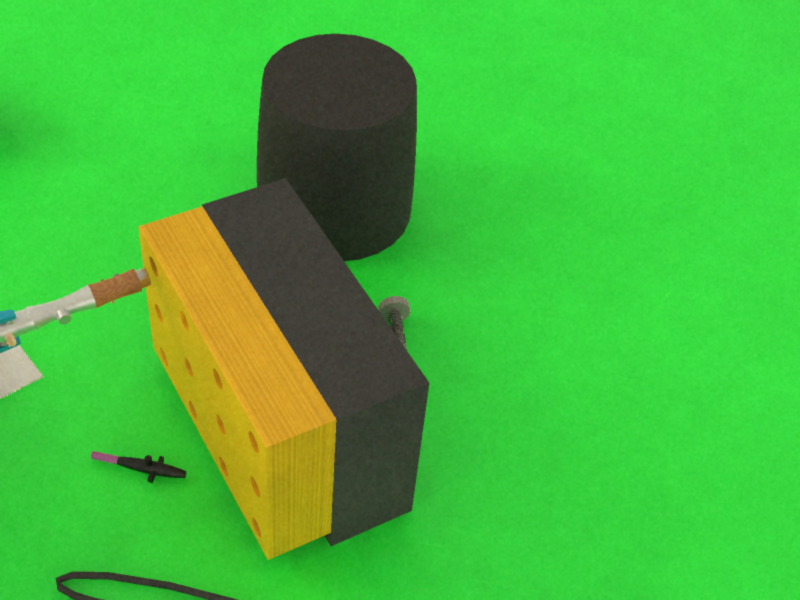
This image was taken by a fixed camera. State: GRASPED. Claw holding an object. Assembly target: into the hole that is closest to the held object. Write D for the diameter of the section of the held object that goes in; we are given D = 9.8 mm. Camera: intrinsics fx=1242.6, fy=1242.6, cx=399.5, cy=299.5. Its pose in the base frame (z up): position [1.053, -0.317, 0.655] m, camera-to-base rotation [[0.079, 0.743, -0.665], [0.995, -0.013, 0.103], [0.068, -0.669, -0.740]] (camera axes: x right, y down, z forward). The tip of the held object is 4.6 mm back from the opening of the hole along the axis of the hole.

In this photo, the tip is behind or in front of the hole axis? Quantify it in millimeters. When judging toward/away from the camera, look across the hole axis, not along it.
Can't tell exactly from this view: somewhere between 4.0 mm in front and 7.0 mm behind. A closer look or another angle would help.
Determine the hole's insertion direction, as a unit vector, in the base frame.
[-0.41, 0.91, 0.00]
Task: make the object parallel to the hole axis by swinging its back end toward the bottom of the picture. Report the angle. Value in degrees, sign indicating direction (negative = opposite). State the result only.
-2
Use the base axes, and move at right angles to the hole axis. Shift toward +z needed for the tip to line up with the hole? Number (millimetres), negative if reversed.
+2.7
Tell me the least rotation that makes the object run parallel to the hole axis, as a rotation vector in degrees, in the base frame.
[-2, -1, 0]
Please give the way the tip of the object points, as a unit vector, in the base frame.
[-0.42, 0.91, 0.04]
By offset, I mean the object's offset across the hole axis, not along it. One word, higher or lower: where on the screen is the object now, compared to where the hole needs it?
lower
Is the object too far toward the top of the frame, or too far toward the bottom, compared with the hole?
Too far toward the bottom
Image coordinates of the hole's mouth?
(153, 266)
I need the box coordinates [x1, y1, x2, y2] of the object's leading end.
[144, 267, 151, 284]
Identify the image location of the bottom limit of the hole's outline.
(157, 276)
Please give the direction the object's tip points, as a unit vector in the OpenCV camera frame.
[0.87, -0.35, 0.34]
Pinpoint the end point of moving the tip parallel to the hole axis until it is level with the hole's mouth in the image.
(155, 273)
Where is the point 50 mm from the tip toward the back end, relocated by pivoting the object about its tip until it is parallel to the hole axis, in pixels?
(52, 307)
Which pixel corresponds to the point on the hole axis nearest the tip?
(145, 269)
